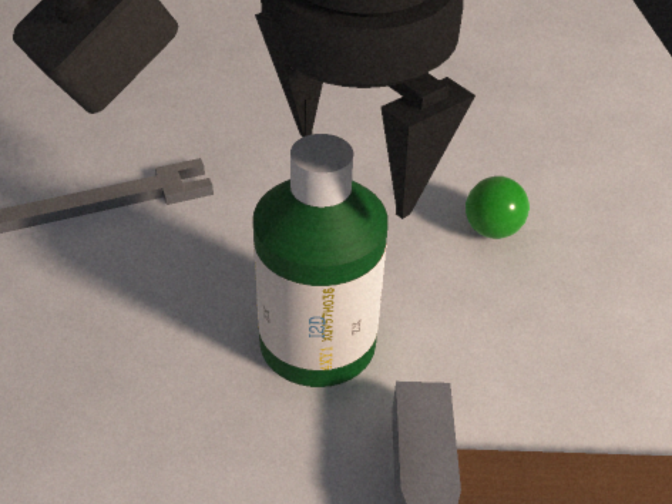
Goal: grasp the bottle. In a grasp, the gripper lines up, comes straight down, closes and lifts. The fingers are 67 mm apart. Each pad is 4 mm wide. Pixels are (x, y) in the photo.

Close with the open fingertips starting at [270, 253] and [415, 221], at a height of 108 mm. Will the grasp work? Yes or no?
No
